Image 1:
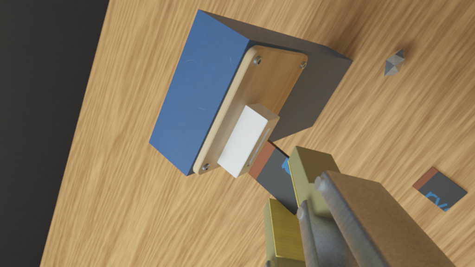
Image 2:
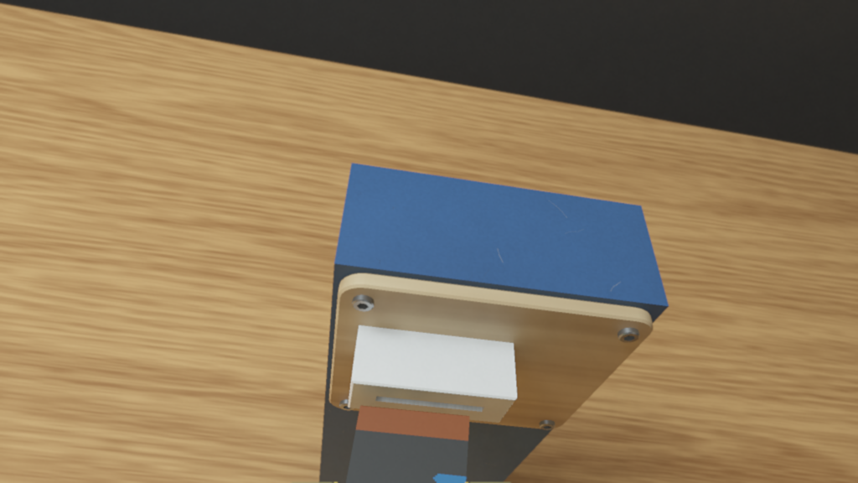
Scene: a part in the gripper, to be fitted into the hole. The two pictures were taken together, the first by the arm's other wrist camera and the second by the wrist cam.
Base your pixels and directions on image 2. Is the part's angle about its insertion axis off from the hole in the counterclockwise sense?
Yes.
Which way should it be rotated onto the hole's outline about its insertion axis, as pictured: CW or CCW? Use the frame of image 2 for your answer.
CW
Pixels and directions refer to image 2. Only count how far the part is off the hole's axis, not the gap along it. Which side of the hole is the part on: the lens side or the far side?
the lens side
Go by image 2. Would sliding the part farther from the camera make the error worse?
No
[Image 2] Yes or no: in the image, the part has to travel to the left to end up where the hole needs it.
No
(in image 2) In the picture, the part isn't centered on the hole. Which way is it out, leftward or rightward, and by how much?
Leftward, 3.3 mm
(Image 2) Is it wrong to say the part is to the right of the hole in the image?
Yes
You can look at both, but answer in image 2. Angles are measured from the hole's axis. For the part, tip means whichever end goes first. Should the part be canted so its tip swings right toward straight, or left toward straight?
Left
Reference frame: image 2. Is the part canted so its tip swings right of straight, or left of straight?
Right
